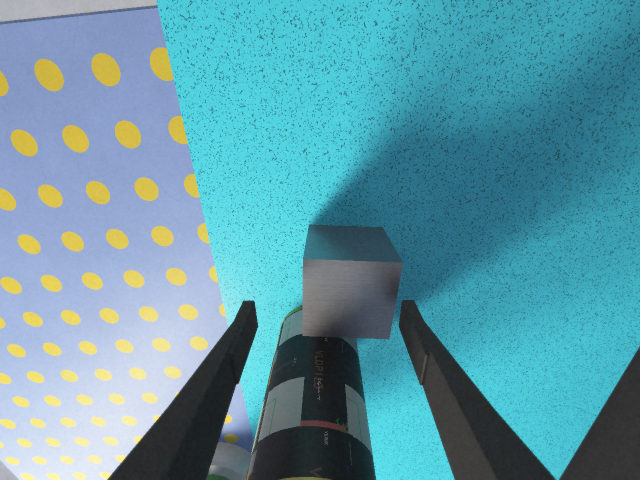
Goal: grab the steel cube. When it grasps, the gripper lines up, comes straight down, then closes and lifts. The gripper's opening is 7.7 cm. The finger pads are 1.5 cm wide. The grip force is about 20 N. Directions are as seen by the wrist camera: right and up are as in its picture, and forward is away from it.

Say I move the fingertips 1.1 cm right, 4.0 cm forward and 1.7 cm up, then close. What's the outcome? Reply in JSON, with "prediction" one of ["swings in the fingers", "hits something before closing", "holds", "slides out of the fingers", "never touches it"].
{"prediction": "holds"}

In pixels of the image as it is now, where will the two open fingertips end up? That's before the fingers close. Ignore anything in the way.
(287, 273) and (398, 272)

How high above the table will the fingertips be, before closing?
2.1 cm
